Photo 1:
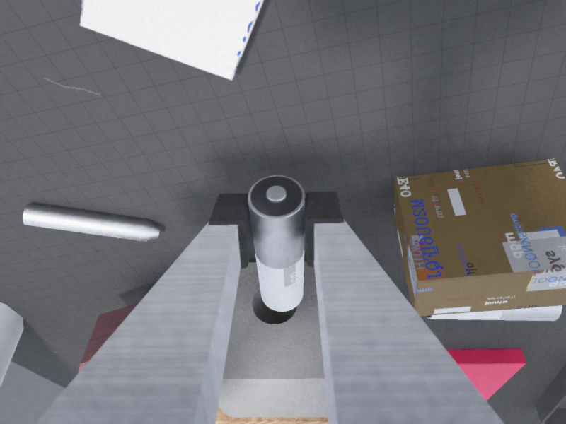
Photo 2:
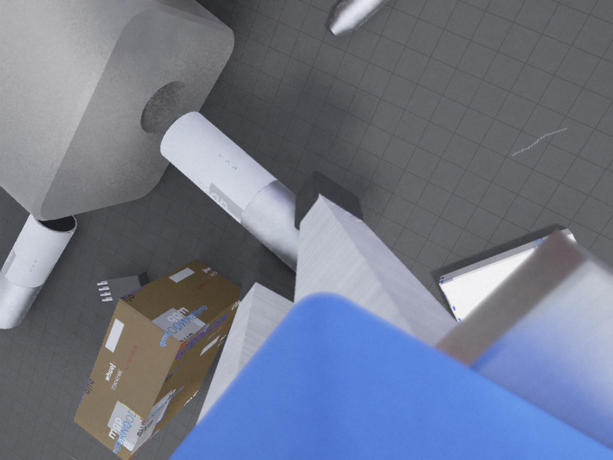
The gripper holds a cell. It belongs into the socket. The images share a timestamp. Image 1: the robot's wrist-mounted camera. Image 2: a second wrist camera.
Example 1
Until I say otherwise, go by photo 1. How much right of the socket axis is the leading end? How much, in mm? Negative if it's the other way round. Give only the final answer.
4
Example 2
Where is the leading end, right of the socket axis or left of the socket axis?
right
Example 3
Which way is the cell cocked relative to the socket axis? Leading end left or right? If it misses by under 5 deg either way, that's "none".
none
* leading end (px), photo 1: (282, 292)
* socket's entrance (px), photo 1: (274, 303)
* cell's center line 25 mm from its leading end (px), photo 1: (280, 262)
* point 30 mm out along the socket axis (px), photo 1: (271, 267)
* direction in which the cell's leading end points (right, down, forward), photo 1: [0.03, 0.62, 0.79]
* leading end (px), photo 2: (180, 133)
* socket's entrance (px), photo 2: (164, 107)
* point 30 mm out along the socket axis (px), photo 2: (232, 165)
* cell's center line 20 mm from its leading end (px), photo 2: (225, 172)
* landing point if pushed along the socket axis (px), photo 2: (160, 116)
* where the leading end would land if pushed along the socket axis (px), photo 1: (282, 302)
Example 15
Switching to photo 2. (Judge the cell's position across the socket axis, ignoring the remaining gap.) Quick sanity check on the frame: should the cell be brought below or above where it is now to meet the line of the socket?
Above
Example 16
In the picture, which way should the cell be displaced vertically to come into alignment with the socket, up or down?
Up
